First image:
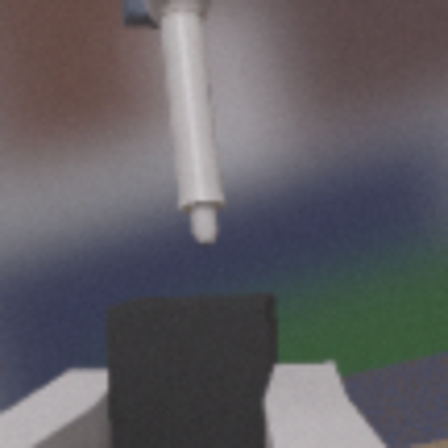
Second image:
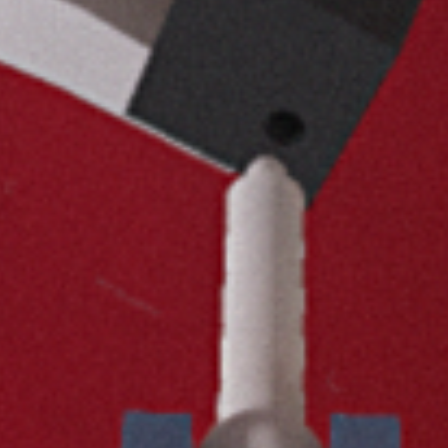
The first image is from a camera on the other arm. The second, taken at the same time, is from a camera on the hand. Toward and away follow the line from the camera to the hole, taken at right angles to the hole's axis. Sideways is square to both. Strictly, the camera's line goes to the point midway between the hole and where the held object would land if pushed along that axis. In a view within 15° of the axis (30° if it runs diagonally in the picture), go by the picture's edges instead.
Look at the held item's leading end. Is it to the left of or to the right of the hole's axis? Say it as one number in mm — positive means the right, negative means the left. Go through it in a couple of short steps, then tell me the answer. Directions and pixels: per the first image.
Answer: Tip at [206, 243], hole at [220, 297]
Gap along the axis ≈ 8.0 mm
Pushed straight in, it lands at [208, 297]
Its miss has a component of 11.4 px to the left
Scale that way ≈ 6.79 px/mm
Offset = 11.4 / 6.79 = 1.7 mm
Answer: -1.7
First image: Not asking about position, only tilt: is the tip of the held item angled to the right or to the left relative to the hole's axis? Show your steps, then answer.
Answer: Tip at [206, 243]
30 mm back along its center line: [184, 55]
If it were straight, that would be at [199, 38]
The difference has a component of 15.8 px to the left
At about 6.64 px/mm, that's 15.8 / 6.64 = 2.4 mm
Its rear end leans asin(2.4 / 30) = 5° that way, so its tip points to the right
Answer: right
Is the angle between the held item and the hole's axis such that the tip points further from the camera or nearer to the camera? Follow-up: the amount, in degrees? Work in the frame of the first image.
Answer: nearer, 15 deg
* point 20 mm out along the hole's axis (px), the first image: [215, 160]
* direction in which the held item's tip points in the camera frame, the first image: [0.14, 0.96, -0.26]
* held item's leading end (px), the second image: [266, 165]
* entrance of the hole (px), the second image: [285, 129]
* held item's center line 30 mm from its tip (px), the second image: [262, 389]
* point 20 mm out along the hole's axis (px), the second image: [224, 258]
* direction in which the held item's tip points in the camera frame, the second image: [0.01, -0.74, 0.67]
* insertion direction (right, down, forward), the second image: [0.28, -0.71, 0.64]
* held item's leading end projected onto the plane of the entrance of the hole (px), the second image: [289, 116]
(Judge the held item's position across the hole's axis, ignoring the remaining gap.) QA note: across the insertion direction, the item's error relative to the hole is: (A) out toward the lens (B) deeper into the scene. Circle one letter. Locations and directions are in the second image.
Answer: A
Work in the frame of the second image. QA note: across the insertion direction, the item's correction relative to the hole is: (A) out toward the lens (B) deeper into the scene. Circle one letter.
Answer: B
